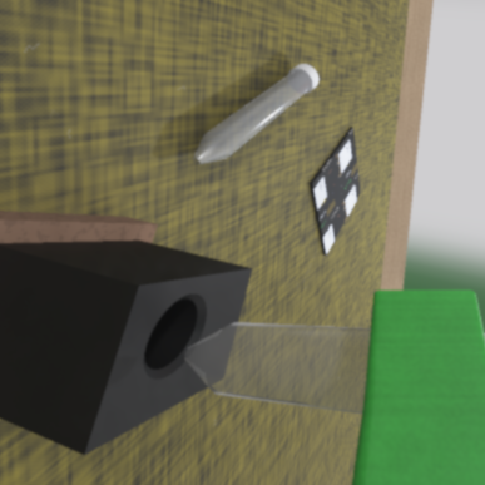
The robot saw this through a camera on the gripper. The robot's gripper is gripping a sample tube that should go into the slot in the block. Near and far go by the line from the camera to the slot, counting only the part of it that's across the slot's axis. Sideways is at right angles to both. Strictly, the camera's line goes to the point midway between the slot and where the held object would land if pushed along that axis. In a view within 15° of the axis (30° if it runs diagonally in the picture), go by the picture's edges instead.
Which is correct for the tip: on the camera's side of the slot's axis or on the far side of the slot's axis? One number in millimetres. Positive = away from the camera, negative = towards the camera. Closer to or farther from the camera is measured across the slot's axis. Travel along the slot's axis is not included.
-0.7
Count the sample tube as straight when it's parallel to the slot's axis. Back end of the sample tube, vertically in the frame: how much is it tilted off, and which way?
7.8°, up
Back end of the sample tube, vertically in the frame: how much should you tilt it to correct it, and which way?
7.8°, down
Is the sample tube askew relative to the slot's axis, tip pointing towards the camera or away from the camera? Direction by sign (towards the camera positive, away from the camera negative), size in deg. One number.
-16.0
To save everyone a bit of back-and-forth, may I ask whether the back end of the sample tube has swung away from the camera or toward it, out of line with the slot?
Toward
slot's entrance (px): (178, 334)
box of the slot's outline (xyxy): [149, 300, 202, 371]
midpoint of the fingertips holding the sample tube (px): (422, 351)
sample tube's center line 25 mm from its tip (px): (256, 359)
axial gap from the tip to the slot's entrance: 7.8 mm
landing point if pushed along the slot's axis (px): (170, 346)
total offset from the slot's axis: 3.6 mm
